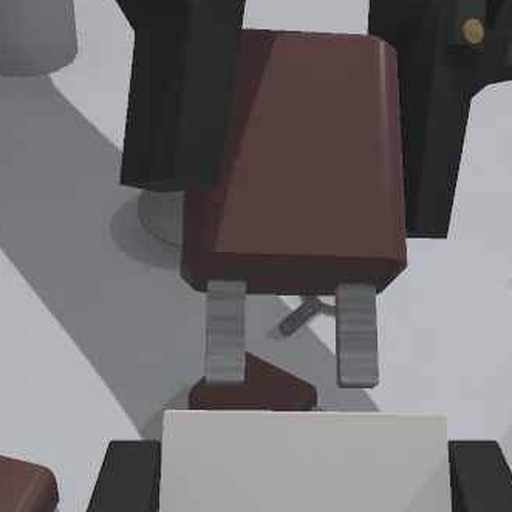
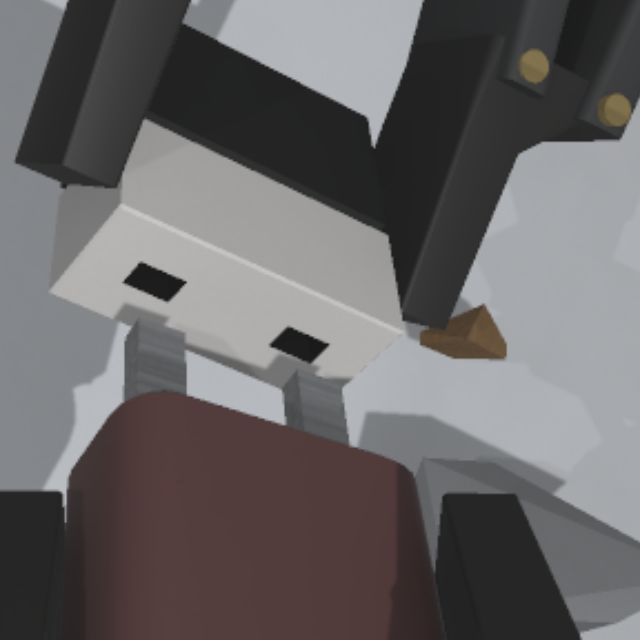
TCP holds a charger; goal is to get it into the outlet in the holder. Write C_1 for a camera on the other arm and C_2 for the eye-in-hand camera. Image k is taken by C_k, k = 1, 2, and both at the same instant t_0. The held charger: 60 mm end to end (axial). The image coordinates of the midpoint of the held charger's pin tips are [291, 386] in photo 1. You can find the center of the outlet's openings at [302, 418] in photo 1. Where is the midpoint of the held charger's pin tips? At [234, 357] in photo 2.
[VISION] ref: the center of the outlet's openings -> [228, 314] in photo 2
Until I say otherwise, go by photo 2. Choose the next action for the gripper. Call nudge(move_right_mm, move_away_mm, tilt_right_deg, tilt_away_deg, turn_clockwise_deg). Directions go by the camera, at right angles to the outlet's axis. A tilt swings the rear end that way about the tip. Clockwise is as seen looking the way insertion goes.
nudge(-0.6, -2.2, -1, 1, 6)

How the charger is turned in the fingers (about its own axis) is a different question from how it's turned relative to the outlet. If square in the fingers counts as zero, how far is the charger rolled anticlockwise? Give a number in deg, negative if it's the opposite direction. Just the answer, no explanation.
-26.2

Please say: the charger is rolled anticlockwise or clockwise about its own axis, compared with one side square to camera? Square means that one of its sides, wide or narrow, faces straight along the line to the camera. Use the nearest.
clockwise
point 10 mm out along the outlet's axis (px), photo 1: [302, 355]
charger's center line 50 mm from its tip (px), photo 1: [289, 106]
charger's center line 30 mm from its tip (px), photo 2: [248, 571]
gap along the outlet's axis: 5 mm
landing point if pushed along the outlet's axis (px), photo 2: [233, 326]
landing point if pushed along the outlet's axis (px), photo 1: [291, 419]
